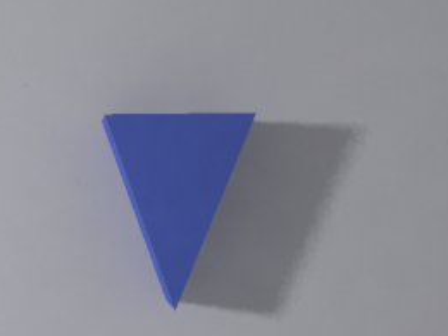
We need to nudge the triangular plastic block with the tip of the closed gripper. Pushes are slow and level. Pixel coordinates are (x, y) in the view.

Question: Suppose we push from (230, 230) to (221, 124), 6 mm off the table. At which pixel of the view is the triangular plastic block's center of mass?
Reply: (173, 182)

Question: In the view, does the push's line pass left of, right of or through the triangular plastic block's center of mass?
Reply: Right of it

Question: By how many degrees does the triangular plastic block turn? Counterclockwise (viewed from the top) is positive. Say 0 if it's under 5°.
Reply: 19
